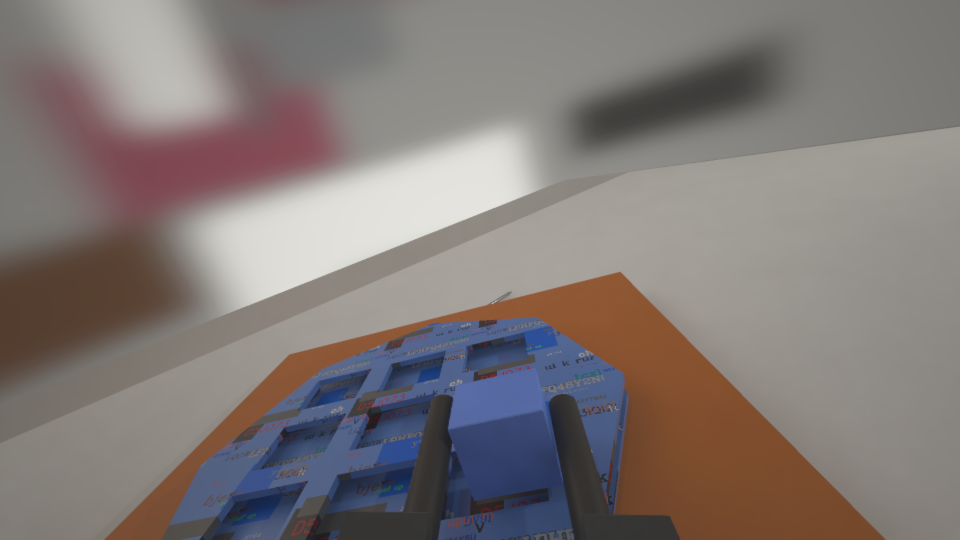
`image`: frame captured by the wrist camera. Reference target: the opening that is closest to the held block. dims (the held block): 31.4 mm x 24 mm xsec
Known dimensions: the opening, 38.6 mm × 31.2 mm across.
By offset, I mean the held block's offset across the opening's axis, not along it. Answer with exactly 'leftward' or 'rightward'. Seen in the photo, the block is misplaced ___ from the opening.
rightward

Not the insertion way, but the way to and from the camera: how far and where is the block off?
3.0 mm too close to the camera

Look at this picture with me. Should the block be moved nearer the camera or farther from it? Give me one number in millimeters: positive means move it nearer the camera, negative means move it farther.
-3.0 mm

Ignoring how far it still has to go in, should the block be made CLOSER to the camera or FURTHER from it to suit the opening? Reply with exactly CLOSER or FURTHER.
FURTHER
